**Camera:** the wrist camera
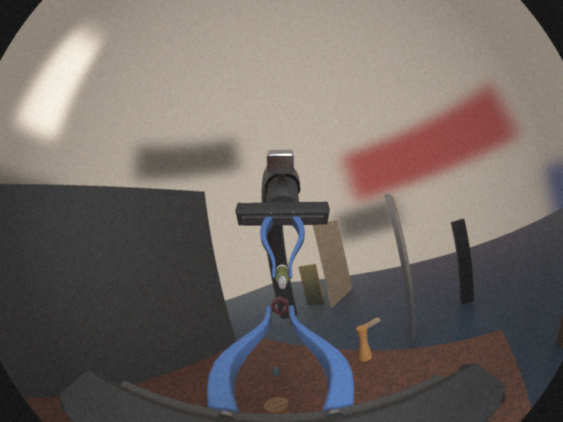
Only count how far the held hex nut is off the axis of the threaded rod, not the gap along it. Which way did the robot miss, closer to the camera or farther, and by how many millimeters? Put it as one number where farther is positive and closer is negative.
-3.0 mm
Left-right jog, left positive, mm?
-2.4 mm
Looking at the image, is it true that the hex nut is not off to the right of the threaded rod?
Yes
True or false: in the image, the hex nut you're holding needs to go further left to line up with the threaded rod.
False
